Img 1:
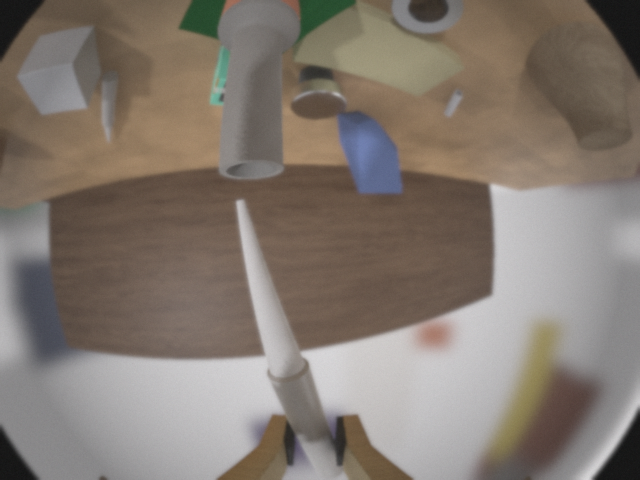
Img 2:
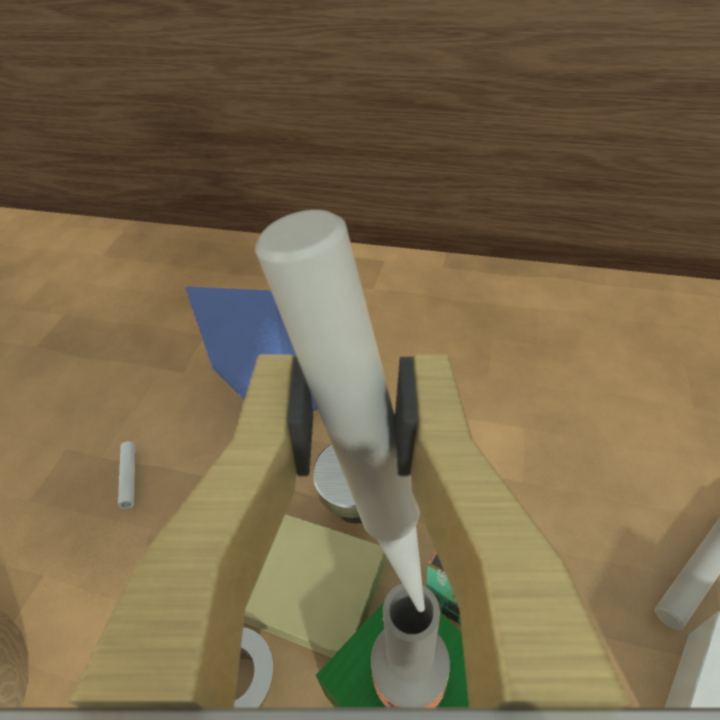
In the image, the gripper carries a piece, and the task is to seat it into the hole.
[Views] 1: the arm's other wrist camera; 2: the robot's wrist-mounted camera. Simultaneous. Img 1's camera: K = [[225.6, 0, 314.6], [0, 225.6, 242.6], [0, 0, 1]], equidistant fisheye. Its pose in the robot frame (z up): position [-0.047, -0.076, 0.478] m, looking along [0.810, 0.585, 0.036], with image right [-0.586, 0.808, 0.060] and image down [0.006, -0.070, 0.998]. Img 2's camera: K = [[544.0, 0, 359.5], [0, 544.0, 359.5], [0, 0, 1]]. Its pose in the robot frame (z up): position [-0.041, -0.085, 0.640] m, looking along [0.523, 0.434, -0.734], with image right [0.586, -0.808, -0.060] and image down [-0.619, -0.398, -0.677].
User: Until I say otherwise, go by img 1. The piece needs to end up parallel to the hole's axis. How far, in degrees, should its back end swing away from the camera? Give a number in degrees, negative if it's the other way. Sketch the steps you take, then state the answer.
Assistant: If it were straight, the piece would be seen about 80° from end-on
It's seen about 83° from end-on
Its back end leans 83 - 80 = 3° away from the camera, so its leading end points toward the camera
Answer: -3
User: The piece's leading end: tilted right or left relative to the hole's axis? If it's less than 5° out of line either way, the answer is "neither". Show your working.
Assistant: Leading end at (240,200)
50 mm back along its center line: (286,364)
If it were straight, that would be at (259,373)
The difference has a component of 28.3 px right
At about 3.26 px/mm, that's 28.3 / 3.26 = 8.7 mm
Its back end leans asin(8.7 / 50) = 10° that way, so its leading end points left
Answer: Left
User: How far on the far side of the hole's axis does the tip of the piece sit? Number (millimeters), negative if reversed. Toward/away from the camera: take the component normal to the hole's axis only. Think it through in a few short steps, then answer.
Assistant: Img 1: leading end at (240,200), hole at (251,170)
Img 2: leading end at (420,607), hole at (411,610)
Let g be the gap along the axis, d the offset away from img 1's camera, and s the offset to the right in img 1
s ≈ -3.1 mm
In img 1 it looks 7.7 mm out along the axis: 0.96 g + 0.29 d + 0.01 s = 7.7
In img 2 it looks 1.0 mm out along the axis: 0.31 g + 0.93 d + 0.19 s = 1.0
Solving: g = 8.4 mm, d = -1.1 mm
Answer: -1.1
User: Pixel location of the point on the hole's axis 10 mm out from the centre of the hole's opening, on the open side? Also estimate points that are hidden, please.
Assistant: (252,206)
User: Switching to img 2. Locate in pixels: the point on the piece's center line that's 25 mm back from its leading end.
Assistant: (407,568)
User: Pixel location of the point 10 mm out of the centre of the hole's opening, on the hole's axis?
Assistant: (411,599)
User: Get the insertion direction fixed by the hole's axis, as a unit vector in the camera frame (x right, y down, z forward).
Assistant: [0.06, 0.68, 0.73]
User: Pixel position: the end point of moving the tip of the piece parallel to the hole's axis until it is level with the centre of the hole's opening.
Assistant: (420,617)
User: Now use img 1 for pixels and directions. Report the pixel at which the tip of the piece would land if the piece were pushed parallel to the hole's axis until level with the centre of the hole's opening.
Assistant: (240,170)
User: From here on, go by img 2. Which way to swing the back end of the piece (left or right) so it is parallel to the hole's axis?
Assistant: Right
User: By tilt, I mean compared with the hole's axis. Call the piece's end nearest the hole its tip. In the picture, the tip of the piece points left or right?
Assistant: right
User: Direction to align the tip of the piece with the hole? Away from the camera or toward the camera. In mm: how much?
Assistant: 1.6 mm away
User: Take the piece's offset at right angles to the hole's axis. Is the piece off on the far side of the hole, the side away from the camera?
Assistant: No
